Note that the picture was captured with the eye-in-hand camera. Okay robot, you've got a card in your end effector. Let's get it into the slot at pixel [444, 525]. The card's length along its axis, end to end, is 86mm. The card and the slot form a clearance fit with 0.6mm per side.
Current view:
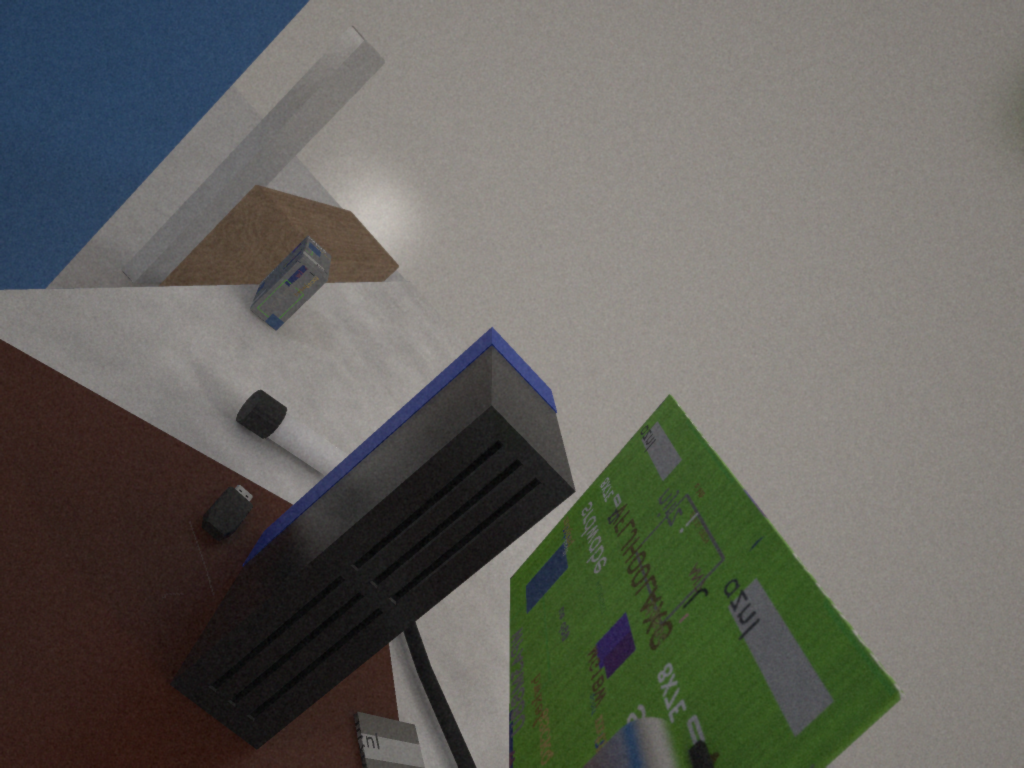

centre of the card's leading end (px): [587, 490]
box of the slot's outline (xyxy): [372, 461, 520, 585]
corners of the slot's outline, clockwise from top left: [372, 581], [515, 461], [520, 466], [377, 585]
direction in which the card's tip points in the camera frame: [0.00, -0.28, 0.96]
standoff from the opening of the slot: 36 mm
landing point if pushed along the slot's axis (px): [569, 429]
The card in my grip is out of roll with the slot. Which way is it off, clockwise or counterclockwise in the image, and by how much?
Counterclockwise, by 11°.
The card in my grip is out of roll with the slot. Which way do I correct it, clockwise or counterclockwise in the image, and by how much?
Clockwise, by 11°.
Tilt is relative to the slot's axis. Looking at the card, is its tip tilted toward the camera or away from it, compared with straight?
away
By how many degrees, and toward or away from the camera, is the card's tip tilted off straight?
2 degrees, away from the camera.
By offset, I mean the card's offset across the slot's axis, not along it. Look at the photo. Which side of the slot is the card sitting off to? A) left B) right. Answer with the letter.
B
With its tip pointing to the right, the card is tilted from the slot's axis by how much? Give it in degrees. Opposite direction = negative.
1
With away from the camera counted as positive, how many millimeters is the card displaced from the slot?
-27 mm
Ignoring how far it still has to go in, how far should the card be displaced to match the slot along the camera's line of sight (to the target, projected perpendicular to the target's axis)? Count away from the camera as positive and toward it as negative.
+27 mm
